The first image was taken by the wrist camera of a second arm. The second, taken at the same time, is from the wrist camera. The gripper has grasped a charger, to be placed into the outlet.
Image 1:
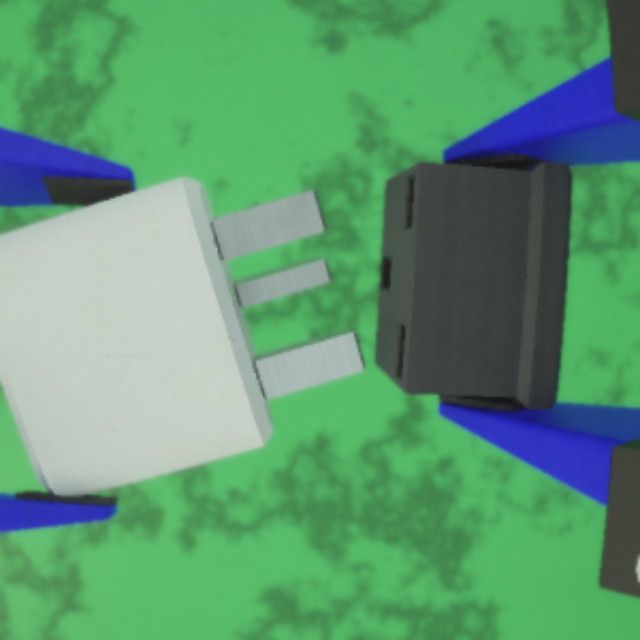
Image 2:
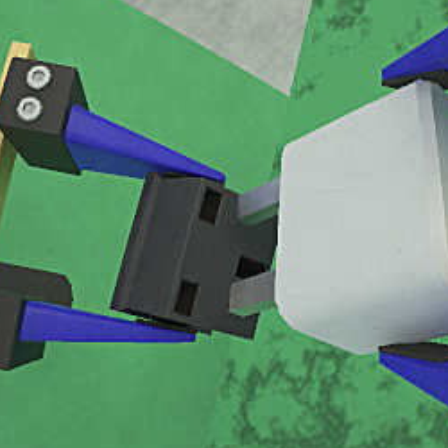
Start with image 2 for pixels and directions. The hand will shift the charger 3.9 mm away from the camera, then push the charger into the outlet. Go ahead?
No. That move goes the wrong way. Swing the charger's tail end 20 degrees down in the image and 3 degrees toward the camera, pivoting on its tip. Roll it 5 degrees counterclockwise, as seen from its tail end. Shift the charger 3.9 mm toward the camera. Then push it straight in.
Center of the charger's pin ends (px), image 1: (332, 272)
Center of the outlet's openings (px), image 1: (393, 274)
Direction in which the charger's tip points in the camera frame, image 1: [0.96, -0.29, 0.03]
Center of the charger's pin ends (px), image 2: (268, 269)
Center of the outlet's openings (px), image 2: (229, 262)
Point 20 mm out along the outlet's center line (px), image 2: (289, 269)
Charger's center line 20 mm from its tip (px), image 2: (336, 245)
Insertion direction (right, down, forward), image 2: [-0.67, -0.02, 0.74]
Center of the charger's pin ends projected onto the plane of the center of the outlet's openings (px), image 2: (241, 265)
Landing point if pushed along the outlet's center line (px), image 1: (389, 275)
